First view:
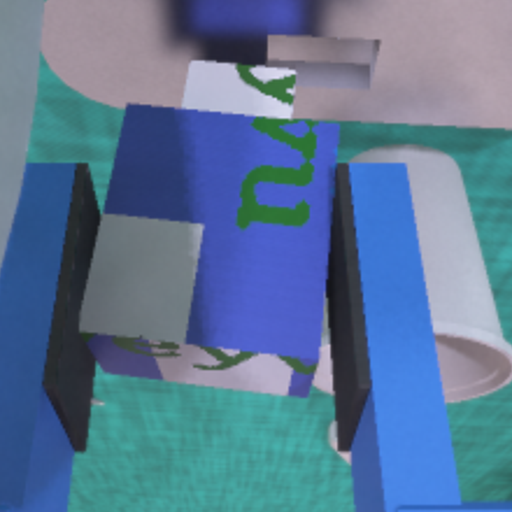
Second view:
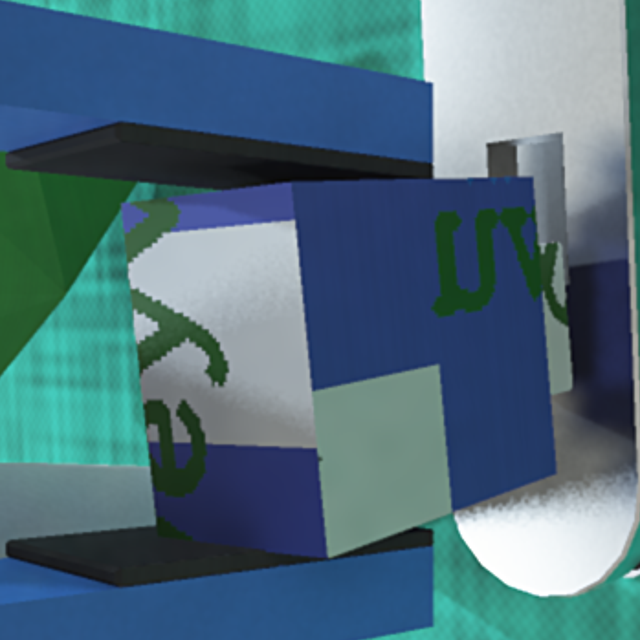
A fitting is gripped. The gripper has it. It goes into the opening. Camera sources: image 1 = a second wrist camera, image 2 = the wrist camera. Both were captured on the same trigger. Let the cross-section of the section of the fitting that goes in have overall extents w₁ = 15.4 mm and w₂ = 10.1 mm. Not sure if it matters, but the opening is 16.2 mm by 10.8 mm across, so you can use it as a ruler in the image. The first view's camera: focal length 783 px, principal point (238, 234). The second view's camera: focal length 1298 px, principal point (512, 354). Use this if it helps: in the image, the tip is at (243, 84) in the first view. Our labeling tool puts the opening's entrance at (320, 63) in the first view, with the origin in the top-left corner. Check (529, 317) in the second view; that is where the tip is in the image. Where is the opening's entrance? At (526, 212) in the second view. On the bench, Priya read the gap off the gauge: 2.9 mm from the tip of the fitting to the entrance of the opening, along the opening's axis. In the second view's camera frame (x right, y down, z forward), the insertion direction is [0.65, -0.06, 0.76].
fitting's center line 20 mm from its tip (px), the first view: (225, 202)
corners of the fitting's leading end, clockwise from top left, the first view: (193, 59), (293, 69), (290, 107), (197, 97)
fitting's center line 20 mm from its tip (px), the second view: (409, 338)
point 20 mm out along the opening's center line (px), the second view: (394, 208)
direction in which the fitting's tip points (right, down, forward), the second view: [0.57, -0.13, 0.81]
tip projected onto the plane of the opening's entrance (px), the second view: (546, 315)
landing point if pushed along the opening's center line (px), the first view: (244, 69)

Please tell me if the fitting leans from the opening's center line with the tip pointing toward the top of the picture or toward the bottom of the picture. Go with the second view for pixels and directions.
up

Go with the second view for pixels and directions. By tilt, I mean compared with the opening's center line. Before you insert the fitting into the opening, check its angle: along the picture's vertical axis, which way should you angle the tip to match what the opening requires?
Down

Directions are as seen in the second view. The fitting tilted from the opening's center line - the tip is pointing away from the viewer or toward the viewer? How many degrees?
5° away

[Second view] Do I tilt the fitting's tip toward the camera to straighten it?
Yes.

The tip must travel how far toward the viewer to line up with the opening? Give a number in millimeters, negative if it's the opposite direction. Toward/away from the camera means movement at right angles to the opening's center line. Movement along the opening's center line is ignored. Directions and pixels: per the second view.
-2.5

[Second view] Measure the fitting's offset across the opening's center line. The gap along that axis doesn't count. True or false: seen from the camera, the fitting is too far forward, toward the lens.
True

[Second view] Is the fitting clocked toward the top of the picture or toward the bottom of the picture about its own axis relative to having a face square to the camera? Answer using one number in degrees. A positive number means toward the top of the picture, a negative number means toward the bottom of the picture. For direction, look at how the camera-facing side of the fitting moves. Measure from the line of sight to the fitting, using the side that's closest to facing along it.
-7
